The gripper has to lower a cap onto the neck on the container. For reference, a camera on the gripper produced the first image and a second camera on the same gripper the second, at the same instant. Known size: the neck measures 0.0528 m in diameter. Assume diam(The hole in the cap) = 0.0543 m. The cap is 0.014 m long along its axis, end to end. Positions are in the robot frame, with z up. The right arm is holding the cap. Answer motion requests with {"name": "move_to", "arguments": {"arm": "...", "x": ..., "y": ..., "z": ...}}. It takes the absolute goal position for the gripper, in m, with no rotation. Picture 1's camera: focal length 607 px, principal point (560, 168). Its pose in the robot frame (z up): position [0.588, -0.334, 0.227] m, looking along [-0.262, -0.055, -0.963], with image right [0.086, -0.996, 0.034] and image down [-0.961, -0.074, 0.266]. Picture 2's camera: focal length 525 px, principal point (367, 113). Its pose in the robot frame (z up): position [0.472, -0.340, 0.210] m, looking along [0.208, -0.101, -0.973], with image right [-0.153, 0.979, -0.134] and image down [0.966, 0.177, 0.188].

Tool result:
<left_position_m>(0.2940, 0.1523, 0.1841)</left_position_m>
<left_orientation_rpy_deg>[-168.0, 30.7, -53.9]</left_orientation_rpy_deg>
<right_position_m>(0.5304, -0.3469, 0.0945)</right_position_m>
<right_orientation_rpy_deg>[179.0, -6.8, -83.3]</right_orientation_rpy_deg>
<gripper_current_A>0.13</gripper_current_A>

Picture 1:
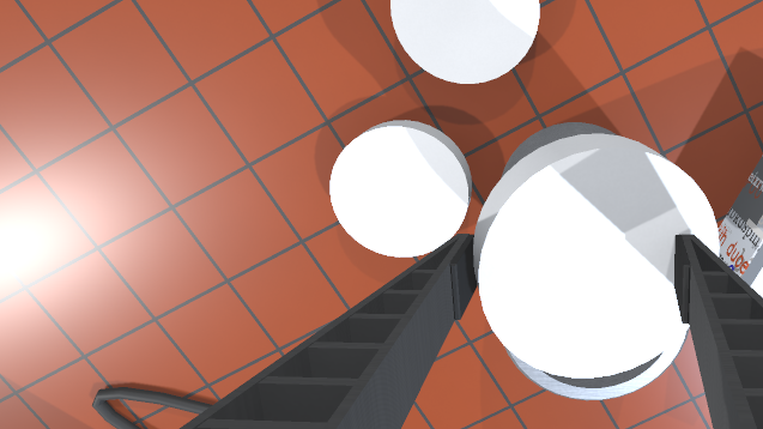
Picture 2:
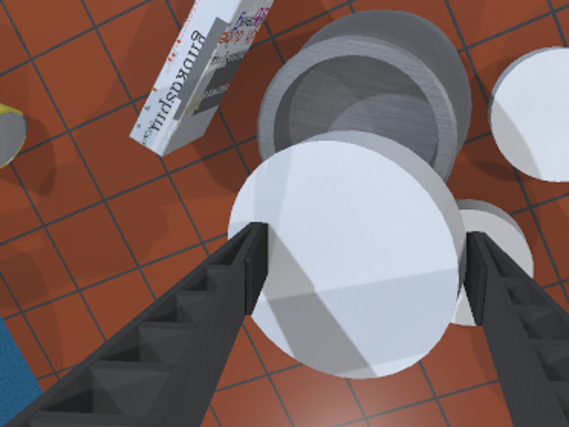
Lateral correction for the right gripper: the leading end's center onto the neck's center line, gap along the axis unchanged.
{"name": "move_to", "arguments": {"arm": "right", "x": 0.5062, "y": -0.3520, "z": 0.0945}}
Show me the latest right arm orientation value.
[179.0, -6.8, -83.3]
